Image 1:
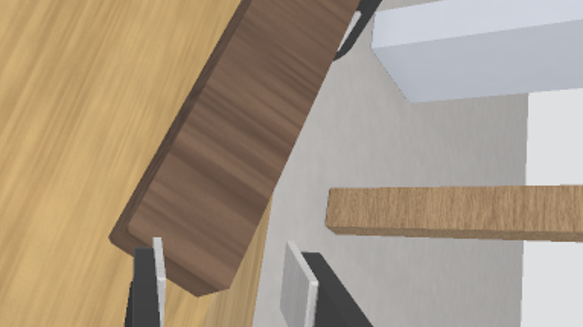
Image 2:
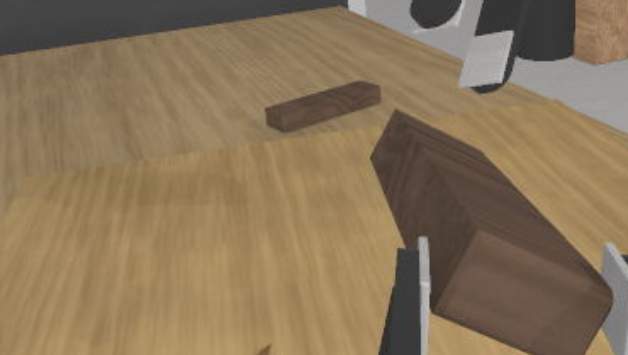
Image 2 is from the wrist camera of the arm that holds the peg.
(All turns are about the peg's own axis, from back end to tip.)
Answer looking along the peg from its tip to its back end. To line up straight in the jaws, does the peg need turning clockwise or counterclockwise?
clockwise
